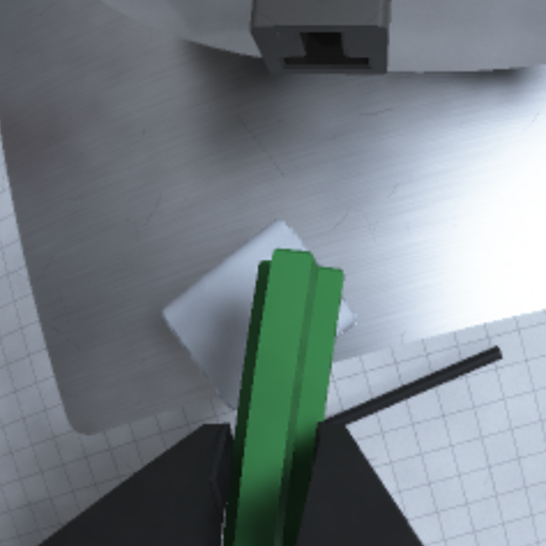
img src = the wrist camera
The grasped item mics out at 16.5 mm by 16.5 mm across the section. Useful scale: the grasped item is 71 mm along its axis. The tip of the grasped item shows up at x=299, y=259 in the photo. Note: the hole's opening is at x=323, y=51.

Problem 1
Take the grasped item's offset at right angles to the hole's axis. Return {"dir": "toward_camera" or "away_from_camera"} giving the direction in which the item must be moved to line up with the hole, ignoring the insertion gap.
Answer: {"dir": "toward_camera"}

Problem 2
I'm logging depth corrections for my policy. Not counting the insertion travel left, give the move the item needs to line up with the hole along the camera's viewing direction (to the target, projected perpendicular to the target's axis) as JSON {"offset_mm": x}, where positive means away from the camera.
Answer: {"offset_mm": -2}

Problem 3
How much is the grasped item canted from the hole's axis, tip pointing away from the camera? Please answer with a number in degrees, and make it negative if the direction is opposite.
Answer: 7

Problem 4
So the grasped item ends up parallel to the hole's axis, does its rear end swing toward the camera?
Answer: No

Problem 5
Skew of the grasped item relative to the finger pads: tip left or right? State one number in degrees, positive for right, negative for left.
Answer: 8

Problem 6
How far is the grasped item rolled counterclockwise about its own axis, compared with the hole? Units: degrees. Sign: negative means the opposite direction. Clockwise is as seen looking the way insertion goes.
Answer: 0

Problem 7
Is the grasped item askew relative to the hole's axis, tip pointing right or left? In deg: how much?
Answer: Right, 6 deg

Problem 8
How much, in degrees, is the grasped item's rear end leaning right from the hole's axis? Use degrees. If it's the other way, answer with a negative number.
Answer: -6

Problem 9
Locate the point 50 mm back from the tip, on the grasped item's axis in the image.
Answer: x=263, y=524

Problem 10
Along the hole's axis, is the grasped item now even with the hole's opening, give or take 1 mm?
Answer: No

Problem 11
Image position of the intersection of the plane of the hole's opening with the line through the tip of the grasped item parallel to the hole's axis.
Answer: x=311, y=54
